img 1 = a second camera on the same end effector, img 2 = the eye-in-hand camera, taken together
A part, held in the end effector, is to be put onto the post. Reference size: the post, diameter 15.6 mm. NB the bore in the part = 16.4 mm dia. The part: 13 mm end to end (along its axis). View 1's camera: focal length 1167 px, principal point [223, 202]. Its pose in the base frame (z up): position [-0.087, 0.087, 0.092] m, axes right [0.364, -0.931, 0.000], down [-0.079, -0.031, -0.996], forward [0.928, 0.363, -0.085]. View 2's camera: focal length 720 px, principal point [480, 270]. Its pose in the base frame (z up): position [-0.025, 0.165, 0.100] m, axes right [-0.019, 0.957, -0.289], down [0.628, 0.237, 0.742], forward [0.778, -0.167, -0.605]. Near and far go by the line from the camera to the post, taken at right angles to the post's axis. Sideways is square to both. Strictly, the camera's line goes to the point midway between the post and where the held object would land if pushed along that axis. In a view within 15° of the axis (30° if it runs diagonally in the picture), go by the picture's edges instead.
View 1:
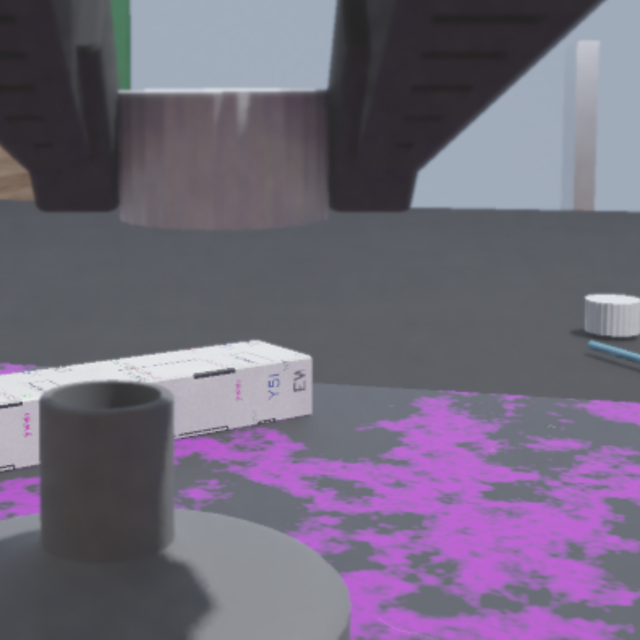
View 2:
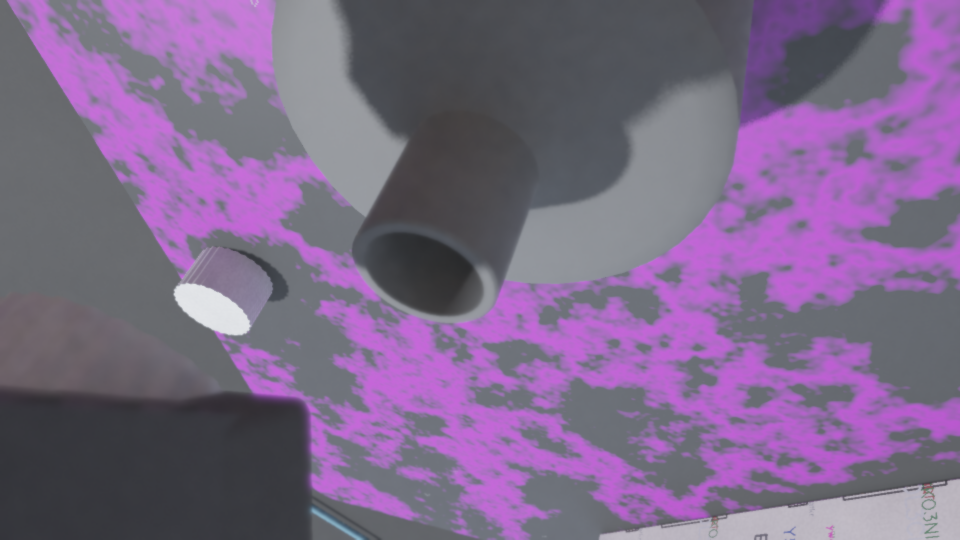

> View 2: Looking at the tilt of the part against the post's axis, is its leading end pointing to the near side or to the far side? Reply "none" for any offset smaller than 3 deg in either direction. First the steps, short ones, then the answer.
Leading end at [123, 382]
10 mm back along its center line: [39, 498]
If it were straight, that would be at [40, 500]
The difference has a component of 0.6 px to the near side
At about 3.1 px/mm, that's 0.6 / 3.1 = 0.2 mm
Its back end leans asin(0.2 / 10) = 1° that way, so its leading end points to the far side
So: none

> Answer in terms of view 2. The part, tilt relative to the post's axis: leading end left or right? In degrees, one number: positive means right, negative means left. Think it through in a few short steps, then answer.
Leading end at [123, 382]
10 mm back along its center line: [39, 498]
If it were straight, that would be at [40, 500]
The difference has a component of 1.3 px left
At about 14.94 px/mm, that's 1.3 / 14.94 = 0.1 mm
Its back end leans asin(0.1 / 10) = 1° that way, so its leading end points right
So: 1

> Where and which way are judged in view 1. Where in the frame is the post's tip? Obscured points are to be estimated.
[106, 394]

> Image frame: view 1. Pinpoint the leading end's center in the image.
[224, 216]

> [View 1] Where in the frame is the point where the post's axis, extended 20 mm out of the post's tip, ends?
[105, 222]

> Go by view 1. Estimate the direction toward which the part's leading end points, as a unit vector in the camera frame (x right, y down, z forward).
[0.01, 0.99, 0.10]

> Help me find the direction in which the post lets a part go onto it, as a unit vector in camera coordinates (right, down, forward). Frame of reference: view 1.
[0.00, 1.00, 0.08]

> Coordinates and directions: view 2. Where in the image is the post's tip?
[423, 276]

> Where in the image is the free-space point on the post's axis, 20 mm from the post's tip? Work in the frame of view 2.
[342, 455]

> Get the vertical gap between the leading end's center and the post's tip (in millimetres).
21.9

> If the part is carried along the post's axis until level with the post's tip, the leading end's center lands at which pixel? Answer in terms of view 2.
[255, 194]

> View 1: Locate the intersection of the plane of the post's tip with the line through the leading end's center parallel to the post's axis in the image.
[224, 423]

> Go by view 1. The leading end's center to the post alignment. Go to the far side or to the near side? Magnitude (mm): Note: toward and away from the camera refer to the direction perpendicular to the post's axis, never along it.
12.8 mm to the far side

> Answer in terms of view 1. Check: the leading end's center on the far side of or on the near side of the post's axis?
Near side

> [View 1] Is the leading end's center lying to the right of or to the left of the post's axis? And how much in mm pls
13.0 mm right
